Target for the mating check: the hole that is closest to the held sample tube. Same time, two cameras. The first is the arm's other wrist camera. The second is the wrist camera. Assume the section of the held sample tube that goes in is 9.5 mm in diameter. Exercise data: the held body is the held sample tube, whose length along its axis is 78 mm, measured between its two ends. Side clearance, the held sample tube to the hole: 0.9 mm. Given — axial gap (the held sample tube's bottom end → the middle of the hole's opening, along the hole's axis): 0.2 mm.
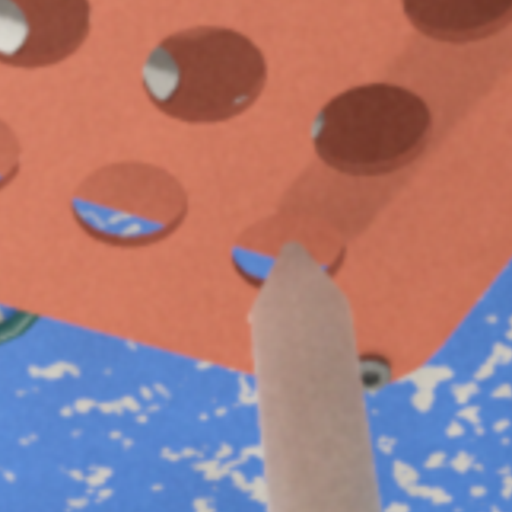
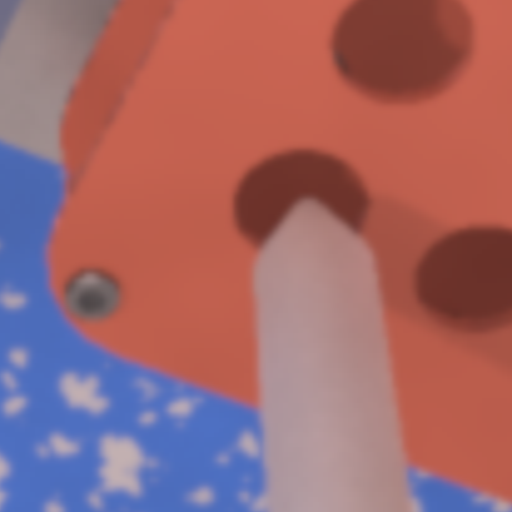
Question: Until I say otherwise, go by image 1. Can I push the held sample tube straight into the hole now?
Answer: Yes. It's lined up and straight, so slide it straight in.
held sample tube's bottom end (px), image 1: (292, 250)
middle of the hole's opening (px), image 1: (289, 253)
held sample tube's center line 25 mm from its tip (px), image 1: (317, 452)
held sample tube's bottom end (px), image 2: (308, 211)
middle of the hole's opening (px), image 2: (300, 206)
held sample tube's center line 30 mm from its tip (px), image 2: (334, 459)
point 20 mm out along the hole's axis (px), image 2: (316, 362)
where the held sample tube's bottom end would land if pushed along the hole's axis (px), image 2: (307, 209)
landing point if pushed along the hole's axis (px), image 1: (292, 249)
